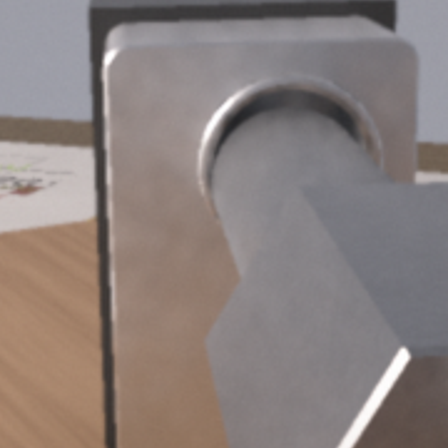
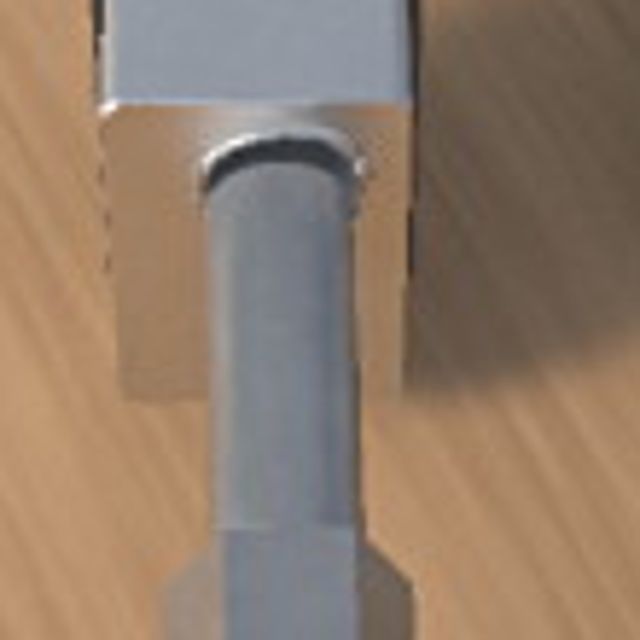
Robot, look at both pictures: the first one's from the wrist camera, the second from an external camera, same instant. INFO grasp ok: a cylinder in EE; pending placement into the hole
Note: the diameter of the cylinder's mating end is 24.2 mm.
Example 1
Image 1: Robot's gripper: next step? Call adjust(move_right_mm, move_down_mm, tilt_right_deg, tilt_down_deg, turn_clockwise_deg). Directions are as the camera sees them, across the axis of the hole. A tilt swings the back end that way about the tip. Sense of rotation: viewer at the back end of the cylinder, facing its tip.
adjust(0.8, -1.8, -1, 0, 0)
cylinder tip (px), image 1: x=287, y=182
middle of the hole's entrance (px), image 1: x=291, y=167
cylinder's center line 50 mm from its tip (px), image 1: x=345, y=274
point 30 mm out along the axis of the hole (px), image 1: x=319, y=214
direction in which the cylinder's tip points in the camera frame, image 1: [-0.04, -0.27, 0.96]
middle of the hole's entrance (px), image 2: x=284, y=189
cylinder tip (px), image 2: x=278, y=208
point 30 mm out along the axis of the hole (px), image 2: x=285, y=338
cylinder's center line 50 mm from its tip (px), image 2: x=285, y=463
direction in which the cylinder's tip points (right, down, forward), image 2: [-0.08, -0.74, 0.67]
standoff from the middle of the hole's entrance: 2.5 mm
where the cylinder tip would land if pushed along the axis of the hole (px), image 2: x=278, y=196
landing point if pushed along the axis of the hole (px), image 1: x=285, y=178
